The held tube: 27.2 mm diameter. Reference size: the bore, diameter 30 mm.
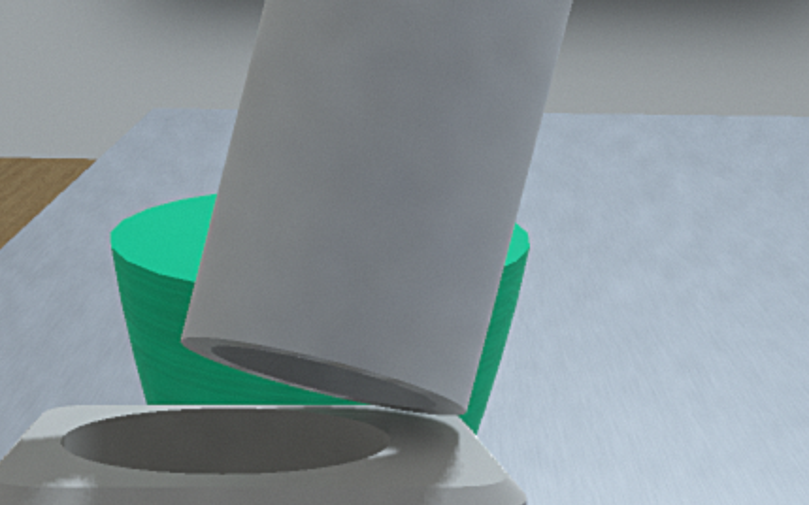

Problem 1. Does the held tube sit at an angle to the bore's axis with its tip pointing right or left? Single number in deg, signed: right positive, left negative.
-14
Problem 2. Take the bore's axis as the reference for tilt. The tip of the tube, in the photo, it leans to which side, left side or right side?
left
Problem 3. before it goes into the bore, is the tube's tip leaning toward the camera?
yes
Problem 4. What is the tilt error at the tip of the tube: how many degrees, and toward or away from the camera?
15° toward the camera
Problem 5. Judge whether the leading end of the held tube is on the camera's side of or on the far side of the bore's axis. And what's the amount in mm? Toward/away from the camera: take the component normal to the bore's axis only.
far side, 3.6 mm
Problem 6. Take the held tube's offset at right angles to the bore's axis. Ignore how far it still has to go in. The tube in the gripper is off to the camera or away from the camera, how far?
Away from the camera, 3.6 mm.
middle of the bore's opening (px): (226, 437)
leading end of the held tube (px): (322, 378)
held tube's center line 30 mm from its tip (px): (403, 60)
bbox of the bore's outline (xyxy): [60, 408, 390, 473]
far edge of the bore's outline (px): (231, 408)
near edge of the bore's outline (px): (219, 474)
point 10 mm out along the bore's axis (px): (225, 326)
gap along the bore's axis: 4.9 mm
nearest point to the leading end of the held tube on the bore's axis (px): (225, 384)
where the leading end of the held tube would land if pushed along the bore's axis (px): (321, 429)
